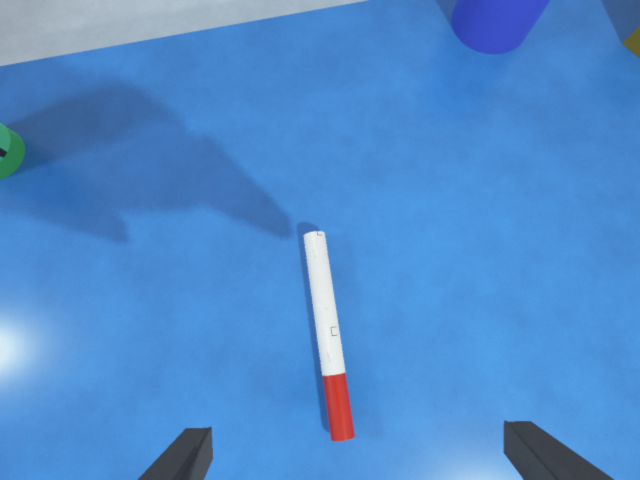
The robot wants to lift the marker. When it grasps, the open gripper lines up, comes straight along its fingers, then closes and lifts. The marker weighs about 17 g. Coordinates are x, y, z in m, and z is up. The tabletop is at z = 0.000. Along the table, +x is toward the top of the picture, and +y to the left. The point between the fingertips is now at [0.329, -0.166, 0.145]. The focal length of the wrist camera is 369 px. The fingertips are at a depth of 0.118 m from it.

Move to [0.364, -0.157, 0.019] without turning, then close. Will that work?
No

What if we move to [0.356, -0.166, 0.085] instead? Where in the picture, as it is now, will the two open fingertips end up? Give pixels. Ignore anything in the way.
[252, 351] and [439, 346]

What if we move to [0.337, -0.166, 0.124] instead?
[231, 404] and [475, 399]

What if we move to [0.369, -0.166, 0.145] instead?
[221, 316] and [488, 310]
